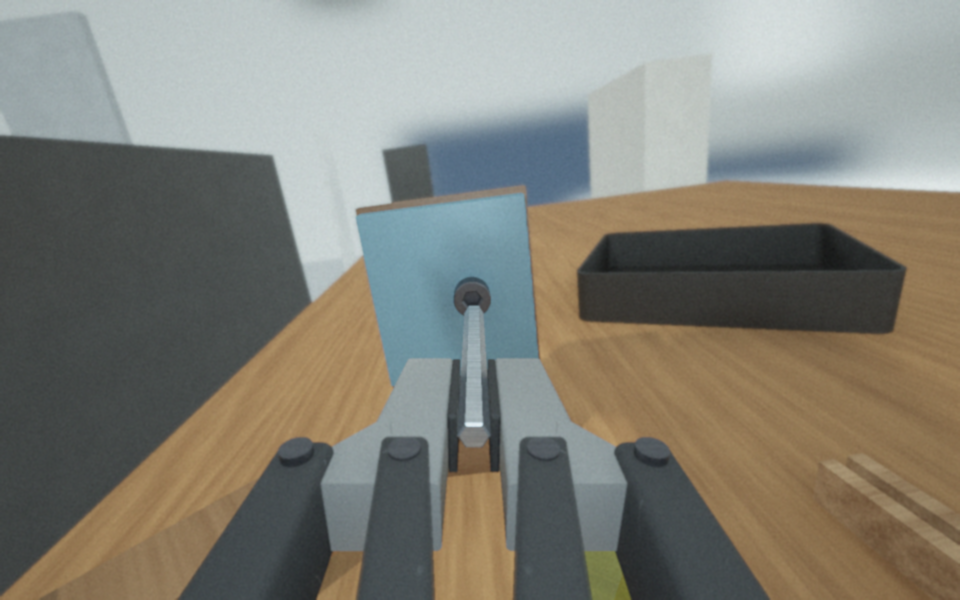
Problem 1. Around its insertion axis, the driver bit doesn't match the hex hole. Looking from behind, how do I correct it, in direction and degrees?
Counter-clockwise by 7°
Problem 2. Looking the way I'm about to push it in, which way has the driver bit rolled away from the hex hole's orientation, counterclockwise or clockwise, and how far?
Clockwise, 7°.
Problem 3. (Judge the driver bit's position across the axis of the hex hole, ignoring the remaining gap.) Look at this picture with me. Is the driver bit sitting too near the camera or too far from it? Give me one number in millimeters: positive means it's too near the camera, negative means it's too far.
+3.4 mm
